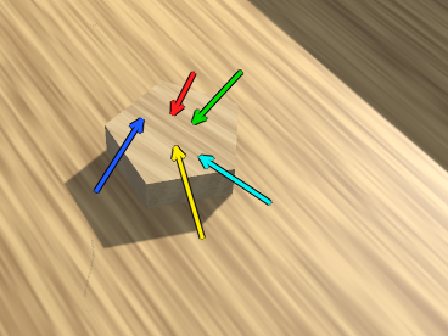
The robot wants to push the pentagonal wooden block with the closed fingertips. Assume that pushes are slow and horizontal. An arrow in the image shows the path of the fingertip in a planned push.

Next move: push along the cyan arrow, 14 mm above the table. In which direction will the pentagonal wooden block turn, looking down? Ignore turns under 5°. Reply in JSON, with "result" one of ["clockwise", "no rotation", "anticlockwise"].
{"result": "no rotation"}
